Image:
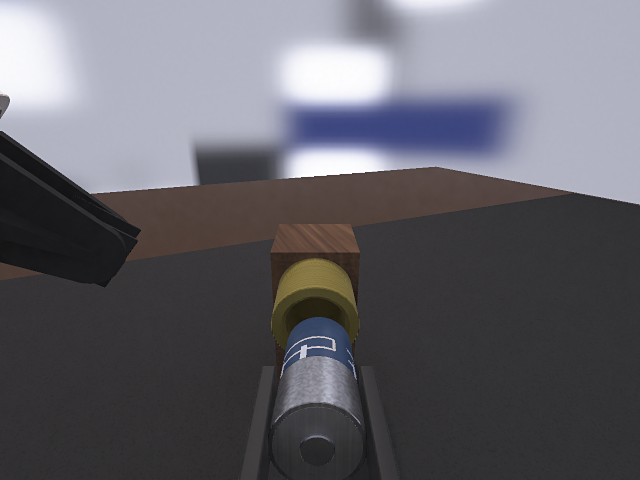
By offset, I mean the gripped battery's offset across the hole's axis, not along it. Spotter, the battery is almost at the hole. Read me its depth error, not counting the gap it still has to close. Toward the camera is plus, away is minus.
-2.1 mm

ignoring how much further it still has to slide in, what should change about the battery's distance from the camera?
make it closer

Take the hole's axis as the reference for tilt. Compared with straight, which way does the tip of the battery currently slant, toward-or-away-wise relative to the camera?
Away from the camera

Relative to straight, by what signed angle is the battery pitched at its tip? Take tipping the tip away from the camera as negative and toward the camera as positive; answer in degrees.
-10.3°

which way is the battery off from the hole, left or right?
right

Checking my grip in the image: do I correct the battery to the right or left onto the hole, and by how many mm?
Left, 1.4 mm
